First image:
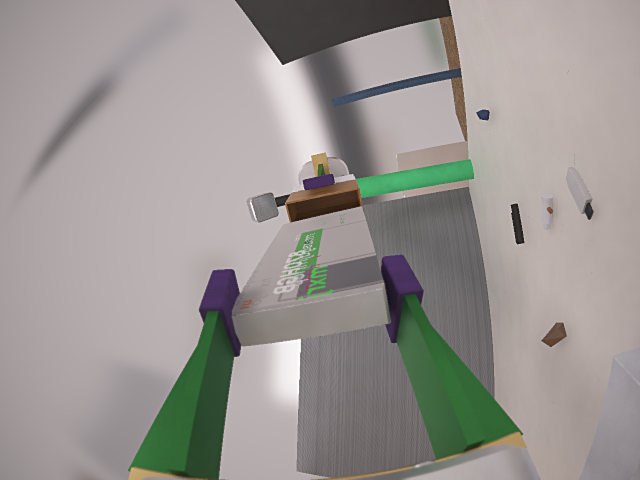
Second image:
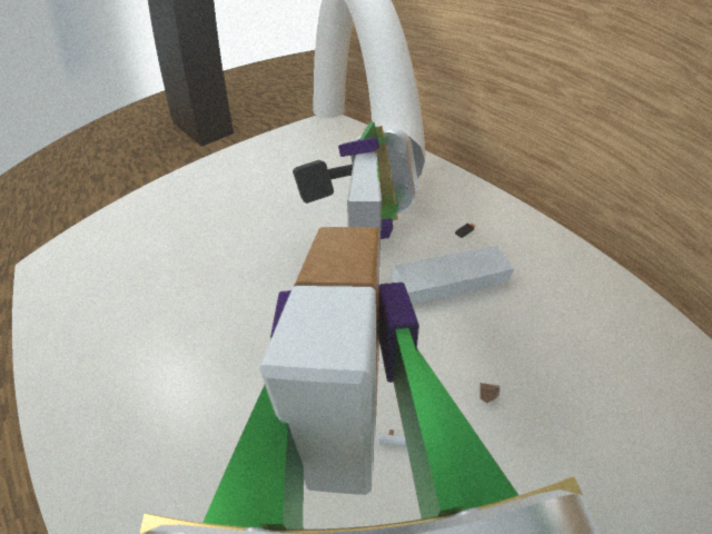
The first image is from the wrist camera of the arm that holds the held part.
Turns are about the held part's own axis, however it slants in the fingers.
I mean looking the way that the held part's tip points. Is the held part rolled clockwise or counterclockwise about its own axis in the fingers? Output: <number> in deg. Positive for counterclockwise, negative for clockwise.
11
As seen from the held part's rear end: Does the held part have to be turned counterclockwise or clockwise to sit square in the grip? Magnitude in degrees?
11 deg clockwise
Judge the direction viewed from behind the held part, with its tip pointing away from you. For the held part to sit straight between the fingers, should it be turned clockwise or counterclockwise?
clockwise
